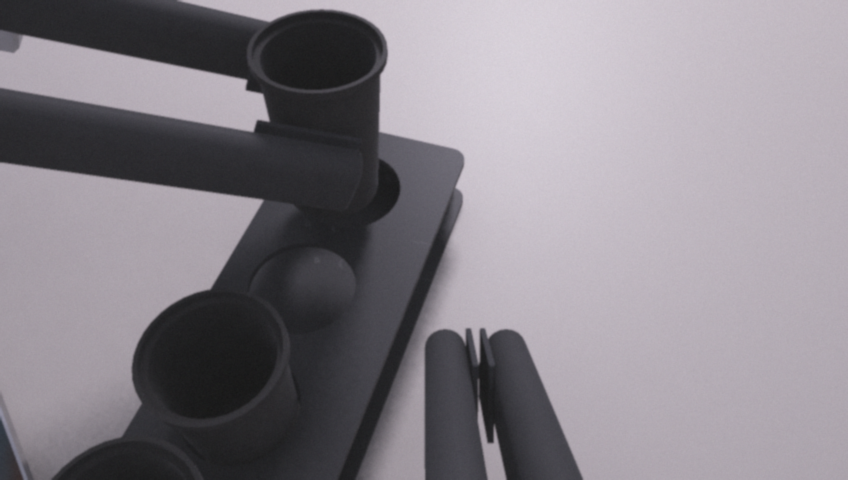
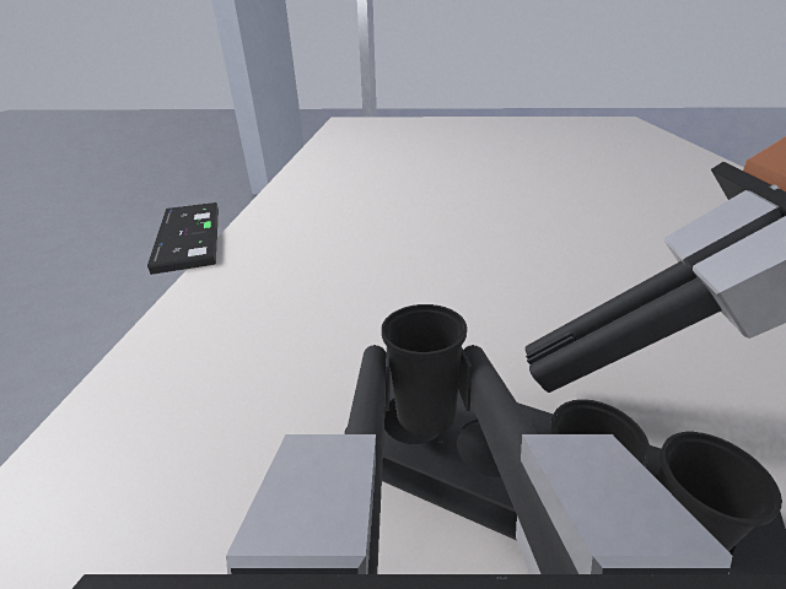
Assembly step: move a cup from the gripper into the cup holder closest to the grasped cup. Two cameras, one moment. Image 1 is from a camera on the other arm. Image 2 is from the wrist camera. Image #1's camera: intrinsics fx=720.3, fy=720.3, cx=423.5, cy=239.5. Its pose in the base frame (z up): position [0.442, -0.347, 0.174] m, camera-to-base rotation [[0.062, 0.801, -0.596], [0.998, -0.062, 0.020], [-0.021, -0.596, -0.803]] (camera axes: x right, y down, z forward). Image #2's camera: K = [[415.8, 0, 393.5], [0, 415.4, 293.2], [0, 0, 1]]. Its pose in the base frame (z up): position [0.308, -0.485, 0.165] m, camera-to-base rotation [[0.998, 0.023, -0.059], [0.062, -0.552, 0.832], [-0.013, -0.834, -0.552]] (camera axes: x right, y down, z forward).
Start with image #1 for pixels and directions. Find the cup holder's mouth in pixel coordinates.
(351, 189)
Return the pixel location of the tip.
(332, 184)
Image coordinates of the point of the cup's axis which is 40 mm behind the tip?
(319, 61)
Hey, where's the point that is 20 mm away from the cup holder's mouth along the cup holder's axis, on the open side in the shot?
(343, 139)
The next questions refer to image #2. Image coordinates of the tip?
(426, 412)
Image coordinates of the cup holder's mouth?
(413, 417)
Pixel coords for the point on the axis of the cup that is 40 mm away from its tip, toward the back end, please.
(423, 334)
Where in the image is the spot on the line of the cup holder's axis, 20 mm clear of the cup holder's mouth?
(413, 384)
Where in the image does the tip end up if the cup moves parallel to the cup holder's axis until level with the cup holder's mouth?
(425, 425)
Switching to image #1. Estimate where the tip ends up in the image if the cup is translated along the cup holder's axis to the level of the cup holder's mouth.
(336, 204)
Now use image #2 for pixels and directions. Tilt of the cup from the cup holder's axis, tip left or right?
Right
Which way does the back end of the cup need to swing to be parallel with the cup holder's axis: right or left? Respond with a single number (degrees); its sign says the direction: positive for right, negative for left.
+3
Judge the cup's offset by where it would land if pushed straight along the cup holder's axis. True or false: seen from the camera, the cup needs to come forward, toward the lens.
False
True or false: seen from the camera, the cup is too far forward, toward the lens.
True
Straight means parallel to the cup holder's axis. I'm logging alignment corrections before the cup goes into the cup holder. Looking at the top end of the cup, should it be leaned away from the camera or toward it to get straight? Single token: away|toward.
toward
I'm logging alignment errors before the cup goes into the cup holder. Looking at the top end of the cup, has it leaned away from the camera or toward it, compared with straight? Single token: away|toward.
away
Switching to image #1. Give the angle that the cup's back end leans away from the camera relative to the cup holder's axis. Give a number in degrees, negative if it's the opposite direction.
+3
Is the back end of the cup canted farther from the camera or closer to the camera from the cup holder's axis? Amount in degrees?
Farther, 3 deg
